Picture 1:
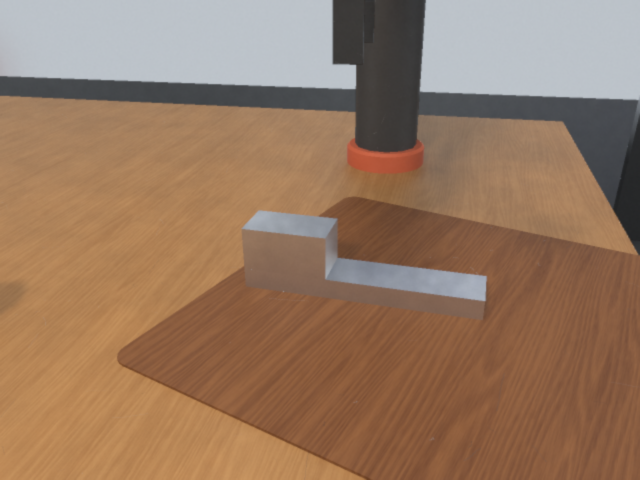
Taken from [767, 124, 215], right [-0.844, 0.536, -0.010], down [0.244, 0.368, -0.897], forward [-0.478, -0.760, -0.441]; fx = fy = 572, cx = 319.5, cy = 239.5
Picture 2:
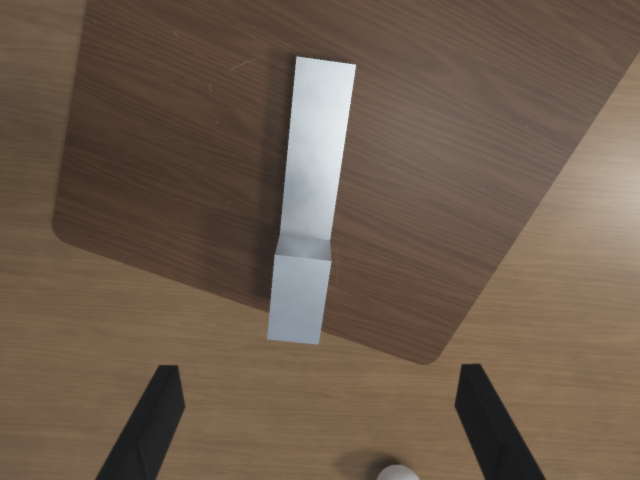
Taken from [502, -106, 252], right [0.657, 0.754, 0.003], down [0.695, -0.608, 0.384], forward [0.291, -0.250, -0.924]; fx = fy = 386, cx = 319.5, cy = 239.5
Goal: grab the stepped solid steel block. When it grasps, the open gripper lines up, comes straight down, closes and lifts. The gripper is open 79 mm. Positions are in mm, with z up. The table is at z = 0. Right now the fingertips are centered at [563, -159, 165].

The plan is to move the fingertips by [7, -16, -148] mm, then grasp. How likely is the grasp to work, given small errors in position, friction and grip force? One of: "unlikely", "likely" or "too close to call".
likely

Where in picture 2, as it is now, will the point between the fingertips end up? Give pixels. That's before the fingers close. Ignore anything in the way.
[308, 239]
